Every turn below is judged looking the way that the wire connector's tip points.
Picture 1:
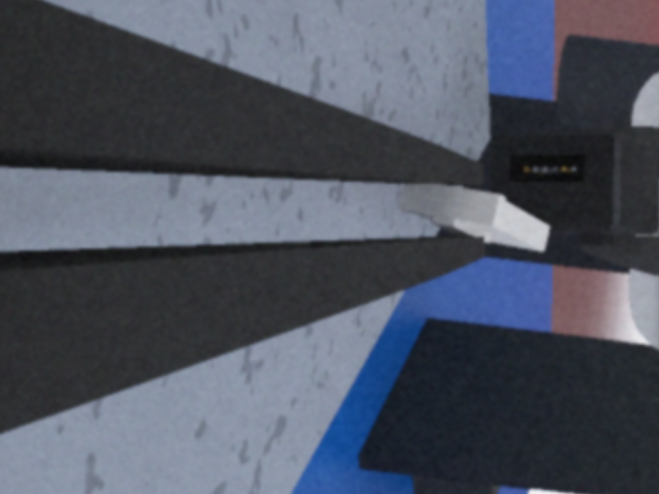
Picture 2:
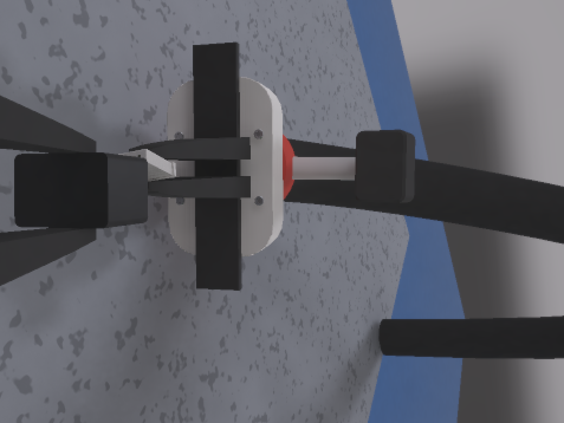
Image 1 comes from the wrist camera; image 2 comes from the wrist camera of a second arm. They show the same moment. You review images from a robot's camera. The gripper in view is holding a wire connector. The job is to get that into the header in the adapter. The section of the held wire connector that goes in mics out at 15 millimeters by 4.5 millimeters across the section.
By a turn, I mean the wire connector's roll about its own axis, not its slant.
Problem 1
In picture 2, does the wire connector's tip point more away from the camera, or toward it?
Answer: Toward
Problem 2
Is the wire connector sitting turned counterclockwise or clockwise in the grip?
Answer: Clockwise
